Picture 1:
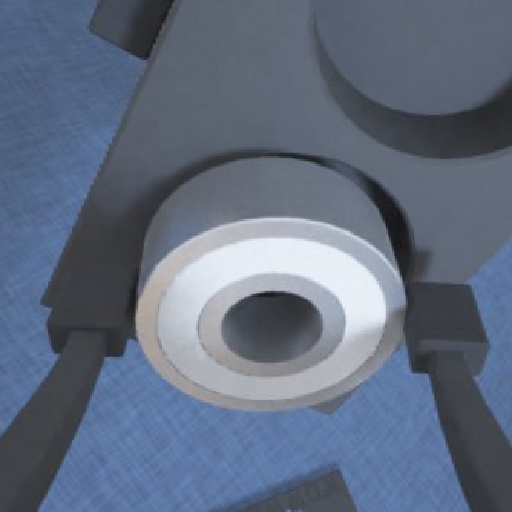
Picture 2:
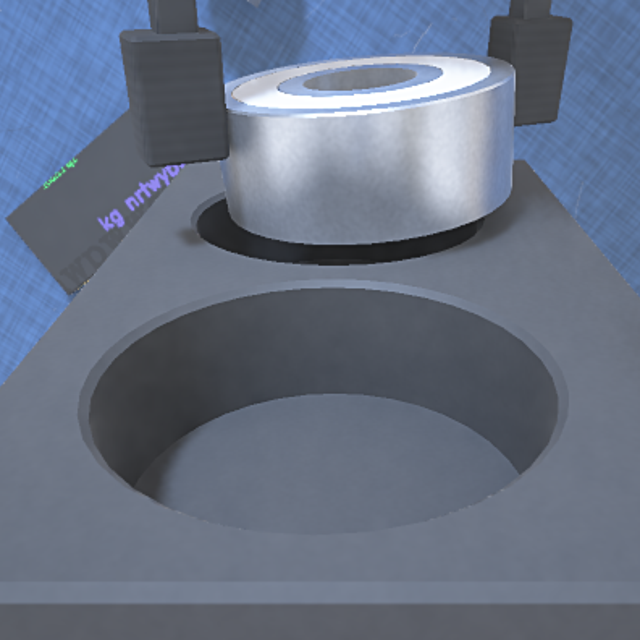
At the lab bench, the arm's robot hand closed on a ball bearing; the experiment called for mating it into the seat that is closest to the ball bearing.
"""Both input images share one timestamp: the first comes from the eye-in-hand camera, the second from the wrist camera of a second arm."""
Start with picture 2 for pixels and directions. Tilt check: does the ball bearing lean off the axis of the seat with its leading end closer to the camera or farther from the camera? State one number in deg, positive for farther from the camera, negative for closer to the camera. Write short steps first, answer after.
Leading end at (368, 191)
10 mm back along its center line: (363, 124)
If it were straight, that would be at (369, 123)
The difference has a component of 0.4 px closer to the camera
At about 1.36 px/mm, that's 0.4 / 1.36 = 0.3 mm
Its tail end leans asin(0.3 / 10) = 2° that way, so its leading end points farther from the camera
=> 2
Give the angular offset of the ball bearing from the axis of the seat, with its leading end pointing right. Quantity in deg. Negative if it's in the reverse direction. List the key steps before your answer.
Leading end at (368, 191)
10 mm back along its center line: (363, 124)
If it were straight, that would be at (369, 123)
The difference has a component of 5.8 px left
At about 6.75 px/mm, that's 5.8 / 6.75 = 0.9 mm
Its tail end leans asin(0.9 / 10) = 5° that way, so its leading end points right
=> 5
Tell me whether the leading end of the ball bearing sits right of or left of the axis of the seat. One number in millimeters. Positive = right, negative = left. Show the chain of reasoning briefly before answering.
Leading end at (368, 191), seat at (338, 211)
Gap along the axis ≈ 3.3 mm
Pushed straight in, it lands at (368, 212)
Its miss has a component of 30.5 px right
Scale that way ≈ 6.32 px/mm
Offset = 30.5 / 6.32 = 4.8 mm
=> 4.8
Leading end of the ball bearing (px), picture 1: (267, 263)
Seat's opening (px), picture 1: (290, 263)
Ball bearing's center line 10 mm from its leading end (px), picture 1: (270, 302)
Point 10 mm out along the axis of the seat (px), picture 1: (289, 299)
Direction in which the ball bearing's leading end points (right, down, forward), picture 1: [-0.06, -0.67, 0.74]
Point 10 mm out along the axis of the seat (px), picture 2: (337, 146)
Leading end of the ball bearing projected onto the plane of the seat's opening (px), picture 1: (267, 252)
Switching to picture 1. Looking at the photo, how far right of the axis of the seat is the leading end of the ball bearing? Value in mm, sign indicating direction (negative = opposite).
-4.2
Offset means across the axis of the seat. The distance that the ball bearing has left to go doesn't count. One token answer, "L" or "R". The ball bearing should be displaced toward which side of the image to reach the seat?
R
